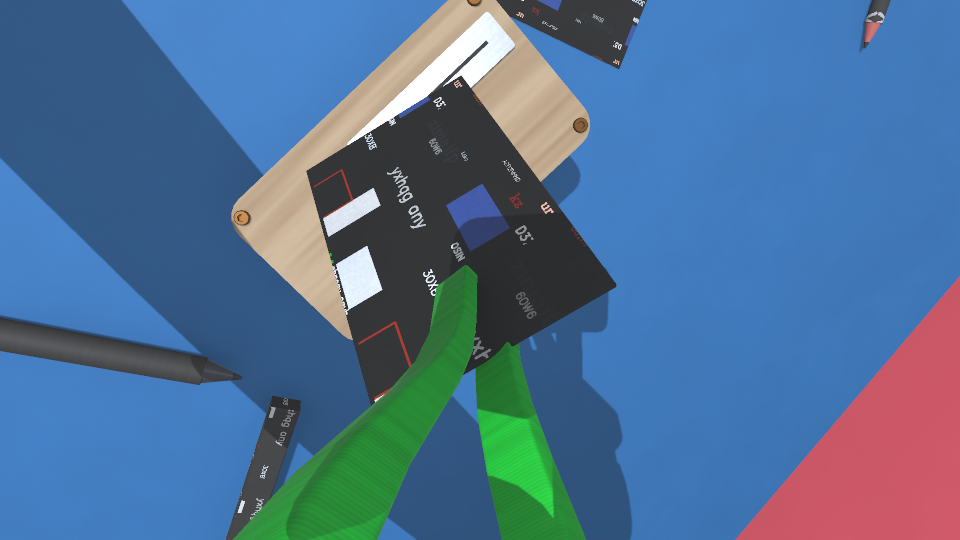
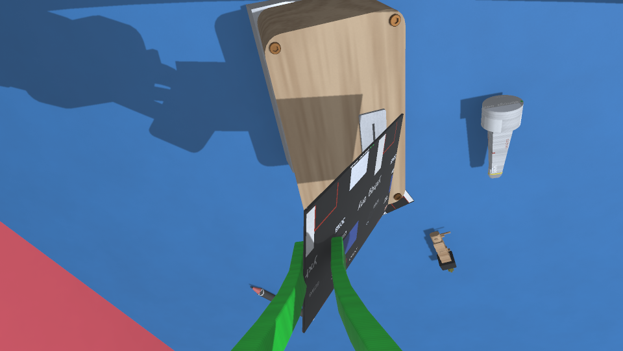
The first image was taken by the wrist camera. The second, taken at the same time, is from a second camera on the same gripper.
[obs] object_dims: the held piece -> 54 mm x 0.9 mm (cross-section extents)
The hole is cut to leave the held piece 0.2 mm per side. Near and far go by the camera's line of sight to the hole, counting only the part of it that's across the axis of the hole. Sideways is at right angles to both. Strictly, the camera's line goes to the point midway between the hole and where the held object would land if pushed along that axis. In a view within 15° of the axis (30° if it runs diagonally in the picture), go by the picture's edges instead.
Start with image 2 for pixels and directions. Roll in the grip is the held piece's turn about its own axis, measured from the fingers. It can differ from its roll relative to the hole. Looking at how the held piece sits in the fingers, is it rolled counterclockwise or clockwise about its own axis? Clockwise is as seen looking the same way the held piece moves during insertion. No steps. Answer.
clockwise

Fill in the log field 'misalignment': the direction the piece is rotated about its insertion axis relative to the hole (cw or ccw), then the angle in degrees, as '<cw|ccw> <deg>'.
cw 10

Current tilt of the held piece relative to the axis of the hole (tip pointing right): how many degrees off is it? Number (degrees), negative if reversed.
31

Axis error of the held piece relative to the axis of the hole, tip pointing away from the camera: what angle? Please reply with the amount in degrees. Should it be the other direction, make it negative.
29

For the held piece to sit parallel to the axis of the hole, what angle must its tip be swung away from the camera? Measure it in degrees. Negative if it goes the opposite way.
-29

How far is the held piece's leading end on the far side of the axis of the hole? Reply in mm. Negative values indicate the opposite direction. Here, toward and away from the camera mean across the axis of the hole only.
-19

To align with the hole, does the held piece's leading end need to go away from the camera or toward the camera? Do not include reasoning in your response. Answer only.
away
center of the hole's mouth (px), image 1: (431, 94)
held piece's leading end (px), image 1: (383, 124)
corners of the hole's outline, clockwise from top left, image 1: (376, 143), (484, 42), (486, 45), (379, 146)
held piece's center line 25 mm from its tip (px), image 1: (407, 173)
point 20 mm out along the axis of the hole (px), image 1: (432, 83)
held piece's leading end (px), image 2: (393, 164)
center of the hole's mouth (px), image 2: (375, 162)
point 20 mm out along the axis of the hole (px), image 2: (387, 181)
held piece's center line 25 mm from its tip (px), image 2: (375, 188)
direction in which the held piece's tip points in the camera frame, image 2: [0.51, -0.44, 0.74]
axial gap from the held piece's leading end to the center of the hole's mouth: 32 mm
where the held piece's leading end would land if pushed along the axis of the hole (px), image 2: (373, 133)
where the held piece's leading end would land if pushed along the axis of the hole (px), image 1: (390, 135)
